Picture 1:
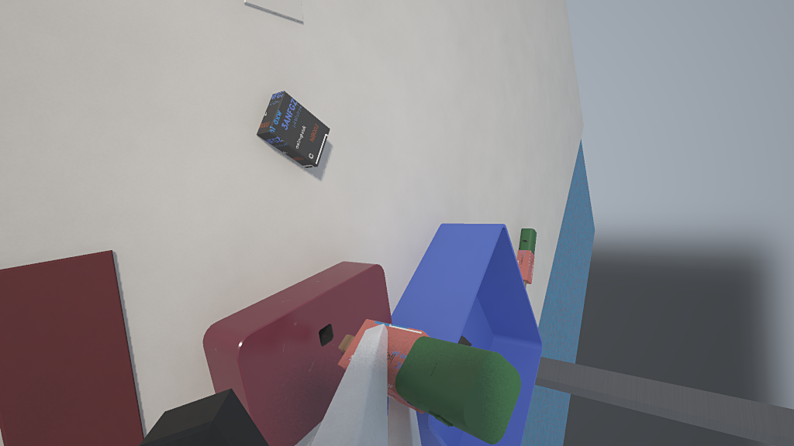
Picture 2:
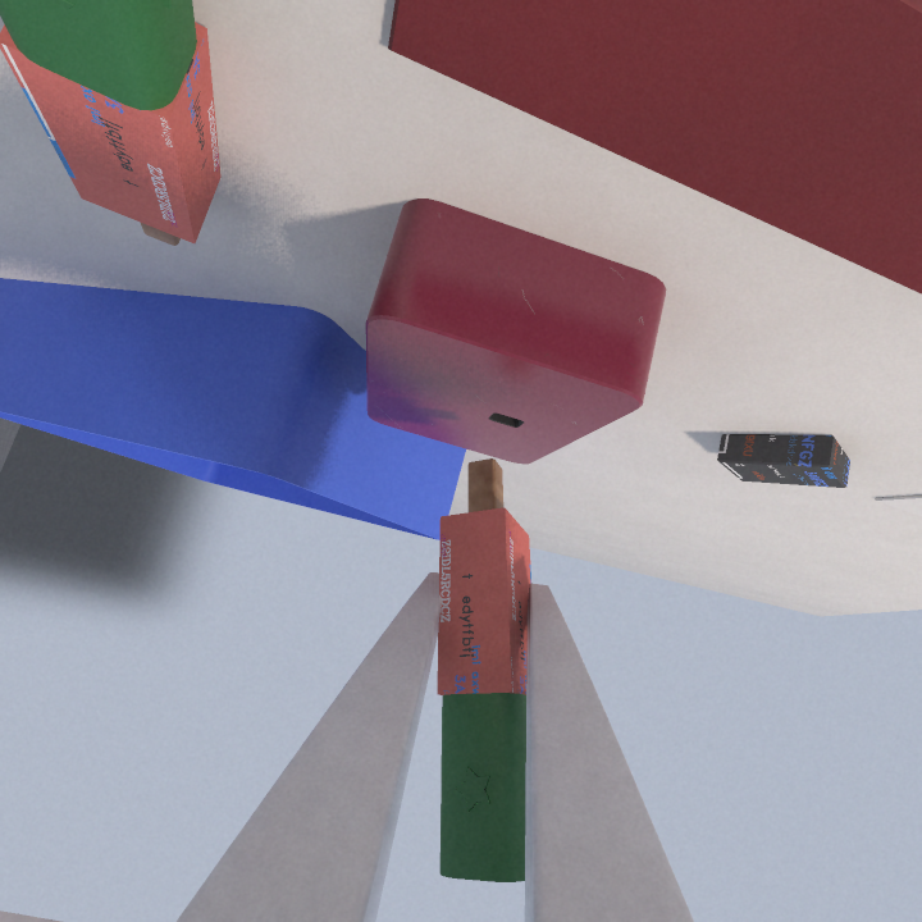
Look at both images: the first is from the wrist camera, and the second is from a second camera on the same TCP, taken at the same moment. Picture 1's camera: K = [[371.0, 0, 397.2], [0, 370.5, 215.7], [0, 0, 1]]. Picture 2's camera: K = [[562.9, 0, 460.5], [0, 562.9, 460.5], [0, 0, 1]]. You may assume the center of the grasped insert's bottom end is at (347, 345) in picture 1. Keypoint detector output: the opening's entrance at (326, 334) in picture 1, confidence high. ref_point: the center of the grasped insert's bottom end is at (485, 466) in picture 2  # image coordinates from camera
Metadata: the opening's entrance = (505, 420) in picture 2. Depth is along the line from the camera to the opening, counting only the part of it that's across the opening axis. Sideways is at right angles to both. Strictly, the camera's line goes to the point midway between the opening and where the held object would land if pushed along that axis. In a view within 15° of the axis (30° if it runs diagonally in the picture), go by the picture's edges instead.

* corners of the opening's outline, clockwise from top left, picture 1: (318, 331), (331, 323), (333, 338), (321, 347)
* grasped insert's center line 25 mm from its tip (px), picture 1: (376, 355)
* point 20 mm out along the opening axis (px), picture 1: (359, 343)
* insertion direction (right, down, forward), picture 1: [-0.81, 0.00, 0.58]
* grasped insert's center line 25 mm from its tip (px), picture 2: (487, 562)
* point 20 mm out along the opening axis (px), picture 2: (486, 494)
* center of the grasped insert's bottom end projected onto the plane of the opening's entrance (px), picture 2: (497, 418)
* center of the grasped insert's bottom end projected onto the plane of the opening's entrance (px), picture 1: (327, 339)
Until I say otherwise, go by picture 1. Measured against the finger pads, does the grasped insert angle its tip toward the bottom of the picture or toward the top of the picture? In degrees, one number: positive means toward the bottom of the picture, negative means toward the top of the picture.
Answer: 7
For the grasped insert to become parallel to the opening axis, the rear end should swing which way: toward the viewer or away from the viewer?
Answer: away
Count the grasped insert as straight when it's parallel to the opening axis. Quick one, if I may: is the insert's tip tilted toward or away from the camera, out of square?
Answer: Away
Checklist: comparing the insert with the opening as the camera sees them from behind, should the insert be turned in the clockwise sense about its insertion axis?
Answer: Yes
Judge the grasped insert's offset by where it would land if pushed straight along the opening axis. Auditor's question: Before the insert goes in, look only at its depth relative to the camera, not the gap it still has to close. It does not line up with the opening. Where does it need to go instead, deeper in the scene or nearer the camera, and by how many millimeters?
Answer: Nearer the camera, 1.4 mm
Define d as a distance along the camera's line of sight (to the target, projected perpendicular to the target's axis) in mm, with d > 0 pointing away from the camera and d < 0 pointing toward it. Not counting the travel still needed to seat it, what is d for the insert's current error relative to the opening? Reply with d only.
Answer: 1.4
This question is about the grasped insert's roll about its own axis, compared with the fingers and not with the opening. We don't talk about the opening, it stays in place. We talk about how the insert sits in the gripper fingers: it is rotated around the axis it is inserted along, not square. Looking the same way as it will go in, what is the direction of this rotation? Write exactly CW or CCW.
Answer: CCW
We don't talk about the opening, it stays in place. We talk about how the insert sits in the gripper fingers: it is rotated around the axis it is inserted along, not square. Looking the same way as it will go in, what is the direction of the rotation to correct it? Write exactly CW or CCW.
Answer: CW
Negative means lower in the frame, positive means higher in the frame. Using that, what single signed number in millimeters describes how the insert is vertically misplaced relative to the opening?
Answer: -1.8 mm
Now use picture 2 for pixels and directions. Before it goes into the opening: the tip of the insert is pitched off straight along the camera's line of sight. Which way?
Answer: Away from the lens
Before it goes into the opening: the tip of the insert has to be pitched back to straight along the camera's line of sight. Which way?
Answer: Toward the lens
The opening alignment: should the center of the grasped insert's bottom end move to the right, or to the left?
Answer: right
